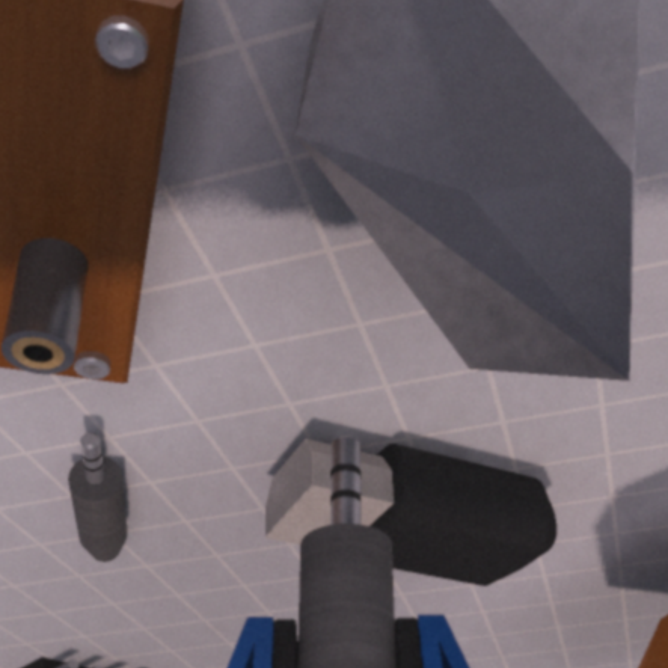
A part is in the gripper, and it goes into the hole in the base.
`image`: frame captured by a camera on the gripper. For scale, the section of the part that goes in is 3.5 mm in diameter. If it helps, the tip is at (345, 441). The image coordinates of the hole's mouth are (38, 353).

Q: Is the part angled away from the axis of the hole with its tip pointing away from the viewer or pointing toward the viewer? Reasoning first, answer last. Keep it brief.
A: Tip at (345, 441)
20 mm back along its center line: (346, 595)
If it were straight, that would be at (350, 597)
The difference has a component of 2.3 px toward the viewer
At about 4.03 px/mm, that's 2.3 / 4.03 = 0.6 mm
Its rear end leans asin(0.6 / 20) = 2° that way, so its tip points away from the viewer
So: away
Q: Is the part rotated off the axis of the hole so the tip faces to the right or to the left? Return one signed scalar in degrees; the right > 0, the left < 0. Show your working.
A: Tip at (345, 441)
20 mm back along its center line: (346, 595)
If it were straight, that would be at (350, 597)
The difference has a component of 5.0 px to the left
At about 9.11 px/mm, that's 5.0 / 9.11 = 0.5 mm
Its rear end leans asin(0.5 / 20) = 1° that way, so its tip points to the right
So: 1
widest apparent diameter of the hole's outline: 32 px
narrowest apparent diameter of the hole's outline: 18 px
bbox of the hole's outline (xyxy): [22, 344, 53, 362]
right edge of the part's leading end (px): (355, 442)
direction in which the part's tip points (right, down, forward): [0.01, -0.83, 0.56]
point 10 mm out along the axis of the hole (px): (26, 421)
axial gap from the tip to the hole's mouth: 11.0 mm
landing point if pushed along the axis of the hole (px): (343, 367)
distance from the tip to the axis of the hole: 37.5 mm
